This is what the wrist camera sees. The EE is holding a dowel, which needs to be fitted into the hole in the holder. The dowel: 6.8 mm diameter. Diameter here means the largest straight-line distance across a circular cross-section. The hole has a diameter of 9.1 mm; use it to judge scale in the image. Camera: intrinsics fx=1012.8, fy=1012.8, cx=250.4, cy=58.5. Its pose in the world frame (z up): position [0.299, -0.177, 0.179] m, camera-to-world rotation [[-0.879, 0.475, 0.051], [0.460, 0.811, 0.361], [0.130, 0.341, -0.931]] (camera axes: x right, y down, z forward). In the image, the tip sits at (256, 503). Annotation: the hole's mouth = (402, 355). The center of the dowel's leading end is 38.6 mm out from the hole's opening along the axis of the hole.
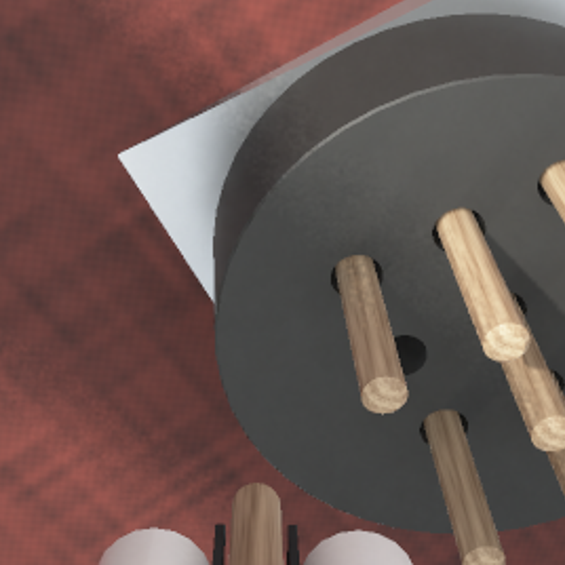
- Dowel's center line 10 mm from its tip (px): (256, 540)
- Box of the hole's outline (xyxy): [376, 335, 427, 376]
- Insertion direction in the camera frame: [-0.04, -0.39, 0.92]
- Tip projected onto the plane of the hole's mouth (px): (246, 329)
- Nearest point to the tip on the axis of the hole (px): (450, 532)

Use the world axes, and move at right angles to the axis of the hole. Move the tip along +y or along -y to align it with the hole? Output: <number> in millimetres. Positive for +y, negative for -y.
19

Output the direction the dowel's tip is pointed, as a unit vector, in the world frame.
[0.02, 0.33, -0.94]

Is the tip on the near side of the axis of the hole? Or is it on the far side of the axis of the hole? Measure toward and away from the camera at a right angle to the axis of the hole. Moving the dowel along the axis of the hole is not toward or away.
Near side

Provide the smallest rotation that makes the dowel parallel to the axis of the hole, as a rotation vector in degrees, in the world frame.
[-19, 7, 2]

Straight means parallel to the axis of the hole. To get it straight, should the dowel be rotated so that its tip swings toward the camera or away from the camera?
Toward the camera

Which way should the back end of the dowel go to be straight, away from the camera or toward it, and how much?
Away from the camera, 20.7 degrees.

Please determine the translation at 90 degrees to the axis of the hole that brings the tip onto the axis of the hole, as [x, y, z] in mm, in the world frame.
[-21.6, 18.7, 2.2]
